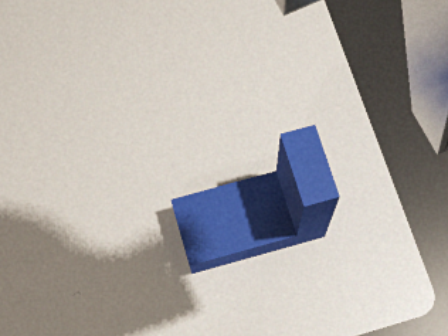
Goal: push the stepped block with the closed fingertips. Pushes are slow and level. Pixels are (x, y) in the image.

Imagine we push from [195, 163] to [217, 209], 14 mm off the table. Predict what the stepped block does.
It slides, and turns counterclockwise by about 25° (seen from above).
